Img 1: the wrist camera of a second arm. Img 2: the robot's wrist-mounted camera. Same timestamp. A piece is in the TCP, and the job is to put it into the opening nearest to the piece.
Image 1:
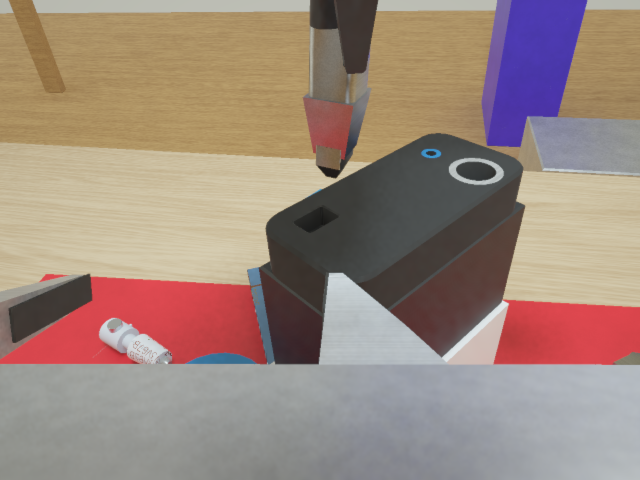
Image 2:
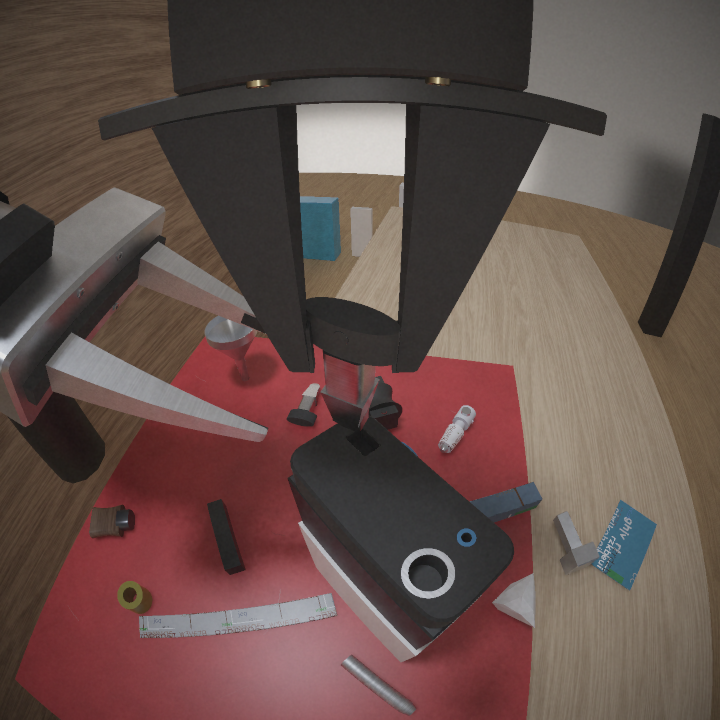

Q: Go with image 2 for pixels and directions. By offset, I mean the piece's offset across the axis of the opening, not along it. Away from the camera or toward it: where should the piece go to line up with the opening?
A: Away from it
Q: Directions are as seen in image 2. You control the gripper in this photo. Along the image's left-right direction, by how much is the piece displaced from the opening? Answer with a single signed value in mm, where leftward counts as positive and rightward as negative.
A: +5.2 mm
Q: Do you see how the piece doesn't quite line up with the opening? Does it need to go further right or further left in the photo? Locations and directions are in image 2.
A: It needs to go further right.
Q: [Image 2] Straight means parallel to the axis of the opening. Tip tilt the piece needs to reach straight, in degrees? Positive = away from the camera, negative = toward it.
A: -5°
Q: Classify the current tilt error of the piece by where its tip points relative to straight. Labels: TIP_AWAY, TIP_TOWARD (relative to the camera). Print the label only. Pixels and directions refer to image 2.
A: TIP_AWAY
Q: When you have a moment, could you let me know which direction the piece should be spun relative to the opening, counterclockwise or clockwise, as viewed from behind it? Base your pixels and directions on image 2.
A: Clockwise
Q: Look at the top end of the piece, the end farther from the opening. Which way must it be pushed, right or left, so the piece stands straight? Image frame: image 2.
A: Left
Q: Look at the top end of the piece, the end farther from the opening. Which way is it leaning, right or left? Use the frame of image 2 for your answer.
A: Right
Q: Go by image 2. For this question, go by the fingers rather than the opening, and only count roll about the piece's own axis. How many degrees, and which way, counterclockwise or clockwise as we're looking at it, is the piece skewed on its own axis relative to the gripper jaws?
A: 25 degrees clockwise
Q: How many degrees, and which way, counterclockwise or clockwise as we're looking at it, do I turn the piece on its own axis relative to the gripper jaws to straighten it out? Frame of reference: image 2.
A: 25 degrees counterclockwise
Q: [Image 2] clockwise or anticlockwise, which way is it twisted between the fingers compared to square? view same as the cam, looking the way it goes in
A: clockwise
